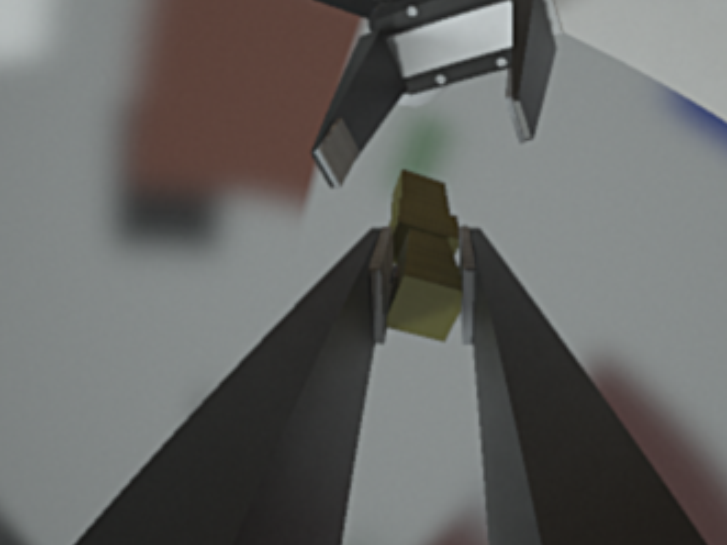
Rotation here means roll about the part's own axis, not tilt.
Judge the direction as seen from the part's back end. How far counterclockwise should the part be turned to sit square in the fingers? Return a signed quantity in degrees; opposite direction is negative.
21
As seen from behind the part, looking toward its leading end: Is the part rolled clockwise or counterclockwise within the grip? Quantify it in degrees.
clockwise, 21°
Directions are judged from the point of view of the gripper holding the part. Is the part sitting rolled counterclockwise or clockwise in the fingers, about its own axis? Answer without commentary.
clockwise
